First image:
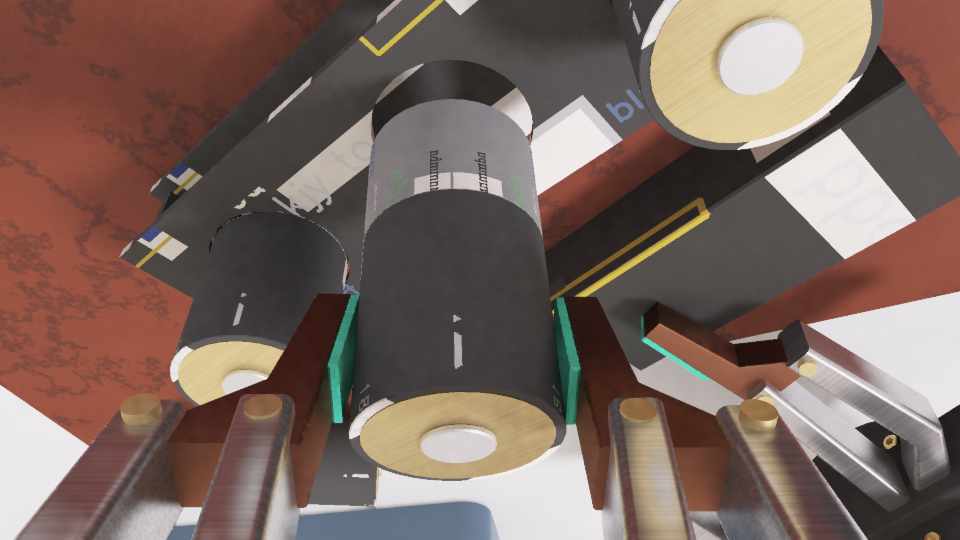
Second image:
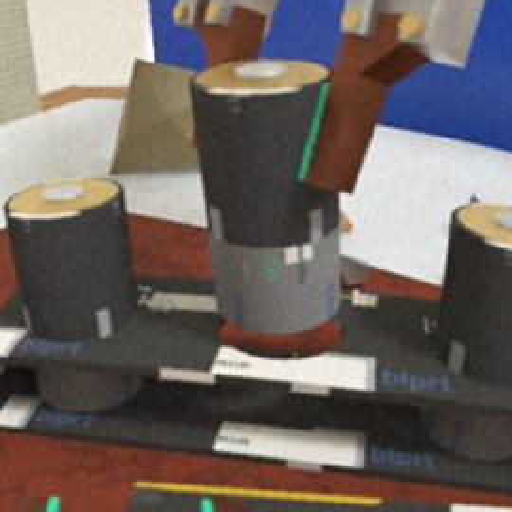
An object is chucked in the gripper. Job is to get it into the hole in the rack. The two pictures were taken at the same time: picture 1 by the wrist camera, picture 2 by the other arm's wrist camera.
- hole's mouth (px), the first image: (452, 132)
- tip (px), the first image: (451, 162)
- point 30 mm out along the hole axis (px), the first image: (450, 229)
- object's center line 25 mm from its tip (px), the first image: (453, 257)
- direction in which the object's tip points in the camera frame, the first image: [-0.04, -0.78, 0.62]
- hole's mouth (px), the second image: (280, 327)
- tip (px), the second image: (278, 300)
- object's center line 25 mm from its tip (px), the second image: (273, 214)
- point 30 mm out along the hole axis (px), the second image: (282, 224)
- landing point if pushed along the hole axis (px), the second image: (277, 328)
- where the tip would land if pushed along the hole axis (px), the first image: (452, 137)
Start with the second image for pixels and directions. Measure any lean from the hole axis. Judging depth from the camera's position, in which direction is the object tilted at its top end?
Toward the camera's position
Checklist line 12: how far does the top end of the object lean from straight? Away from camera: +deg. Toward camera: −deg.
-5°
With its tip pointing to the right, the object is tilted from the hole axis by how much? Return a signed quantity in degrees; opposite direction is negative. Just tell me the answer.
+3
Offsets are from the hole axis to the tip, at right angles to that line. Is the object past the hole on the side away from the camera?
No
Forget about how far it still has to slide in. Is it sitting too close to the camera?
Yes
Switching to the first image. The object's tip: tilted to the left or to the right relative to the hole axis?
left
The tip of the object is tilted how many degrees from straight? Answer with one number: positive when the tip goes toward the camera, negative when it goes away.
+5°
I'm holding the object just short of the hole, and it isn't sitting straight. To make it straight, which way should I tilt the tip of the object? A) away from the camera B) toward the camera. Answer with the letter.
A
